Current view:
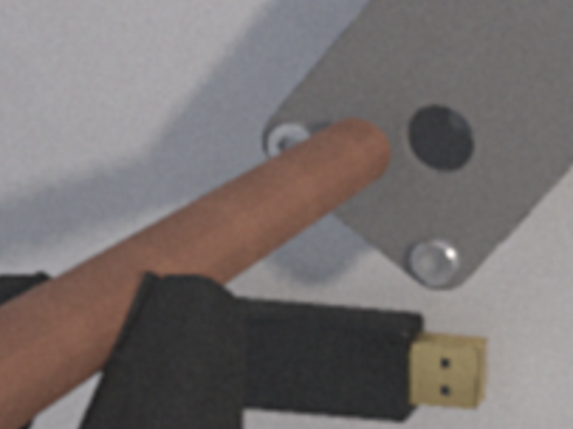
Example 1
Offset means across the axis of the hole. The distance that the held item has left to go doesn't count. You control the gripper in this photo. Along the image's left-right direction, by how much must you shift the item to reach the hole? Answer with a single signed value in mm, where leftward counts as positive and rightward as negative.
-9.7 mm
